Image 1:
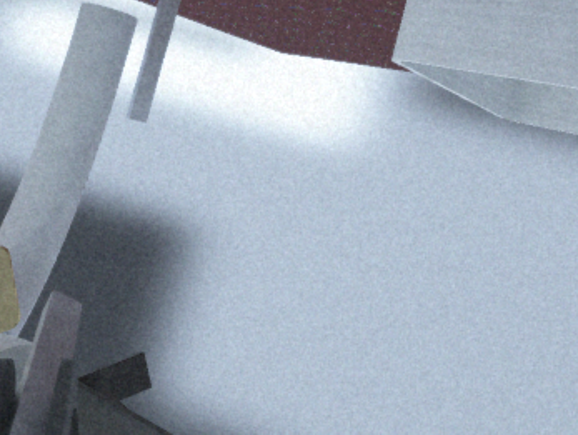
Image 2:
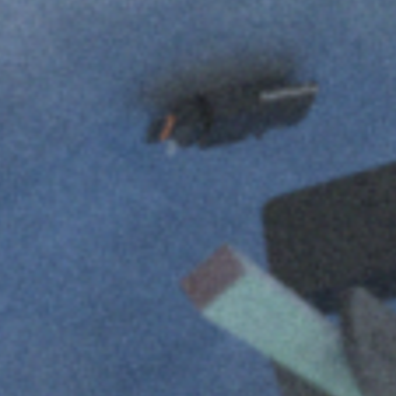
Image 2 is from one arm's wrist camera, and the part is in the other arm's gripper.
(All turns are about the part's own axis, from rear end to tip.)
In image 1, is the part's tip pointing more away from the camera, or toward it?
away
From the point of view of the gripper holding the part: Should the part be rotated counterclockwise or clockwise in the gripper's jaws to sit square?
counterclockwise
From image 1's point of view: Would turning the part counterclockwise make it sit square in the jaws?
yes
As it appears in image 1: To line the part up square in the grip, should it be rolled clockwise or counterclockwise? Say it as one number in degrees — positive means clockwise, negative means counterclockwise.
-28
